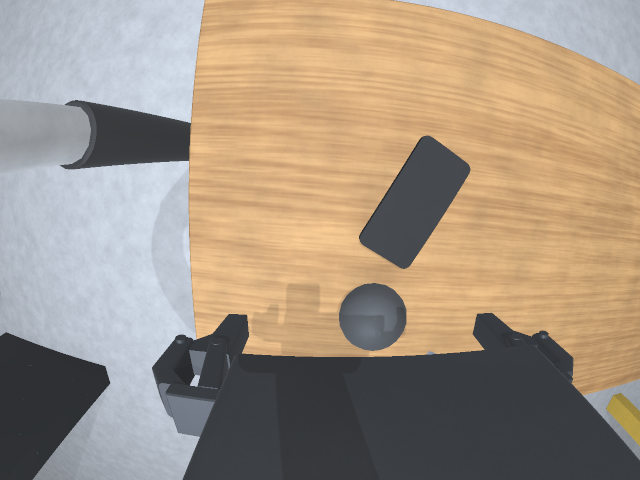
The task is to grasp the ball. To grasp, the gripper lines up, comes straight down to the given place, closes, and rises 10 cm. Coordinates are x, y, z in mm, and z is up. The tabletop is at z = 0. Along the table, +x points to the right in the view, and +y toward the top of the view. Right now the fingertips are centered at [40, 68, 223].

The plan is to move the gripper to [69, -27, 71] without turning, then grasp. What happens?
It slips out as the fingers close.
